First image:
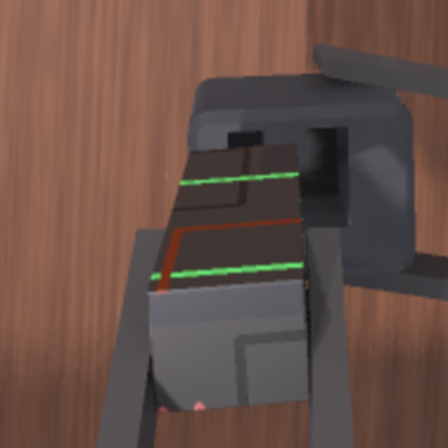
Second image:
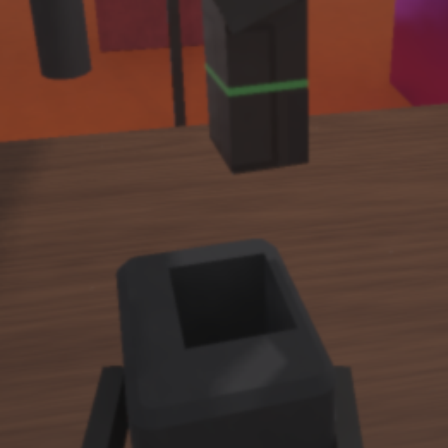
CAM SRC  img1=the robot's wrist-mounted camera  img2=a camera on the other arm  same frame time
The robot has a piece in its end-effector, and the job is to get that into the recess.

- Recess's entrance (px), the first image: (289, 179)
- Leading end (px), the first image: (246, 188)
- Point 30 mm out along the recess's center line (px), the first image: (298, 236)
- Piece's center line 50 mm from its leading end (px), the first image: (231, 325)
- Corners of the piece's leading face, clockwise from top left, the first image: (190, 150), (297, 142), (302, 225), (195, 234)
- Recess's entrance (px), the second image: (228, 296)
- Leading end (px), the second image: (256, 151)
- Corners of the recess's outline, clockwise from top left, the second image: (168, 268), (264, 252), (297, 328), (184, 349)
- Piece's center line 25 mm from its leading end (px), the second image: (252, 34)
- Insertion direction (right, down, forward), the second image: [0.02, 0.93, 0.37]
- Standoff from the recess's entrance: 28.2 mm
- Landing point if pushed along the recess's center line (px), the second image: (259, 263)
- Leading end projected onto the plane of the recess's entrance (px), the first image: (244, 141)
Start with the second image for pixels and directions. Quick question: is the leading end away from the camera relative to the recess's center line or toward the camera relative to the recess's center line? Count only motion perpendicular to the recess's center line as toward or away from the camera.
Away
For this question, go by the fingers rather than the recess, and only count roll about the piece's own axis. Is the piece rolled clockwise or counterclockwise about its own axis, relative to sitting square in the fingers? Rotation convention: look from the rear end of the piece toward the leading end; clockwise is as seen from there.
Counterclockwise
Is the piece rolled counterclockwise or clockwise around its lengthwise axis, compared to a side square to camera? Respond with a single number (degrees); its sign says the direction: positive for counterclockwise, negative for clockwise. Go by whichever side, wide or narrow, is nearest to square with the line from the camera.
15
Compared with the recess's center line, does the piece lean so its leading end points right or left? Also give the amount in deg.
Right, 1°
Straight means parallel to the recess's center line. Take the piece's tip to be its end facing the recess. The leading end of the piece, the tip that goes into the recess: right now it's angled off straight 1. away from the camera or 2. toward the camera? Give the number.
2
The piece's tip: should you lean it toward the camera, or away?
away
